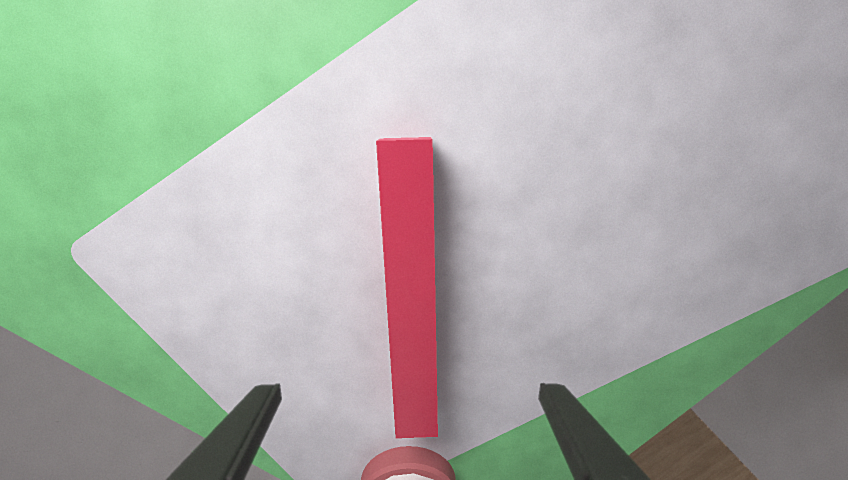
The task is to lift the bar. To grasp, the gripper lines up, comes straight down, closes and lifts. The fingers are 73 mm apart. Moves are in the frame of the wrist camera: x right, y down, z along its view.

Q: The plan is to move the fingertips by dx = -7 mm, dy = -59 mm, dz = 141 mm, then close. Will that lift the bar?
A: Yes.
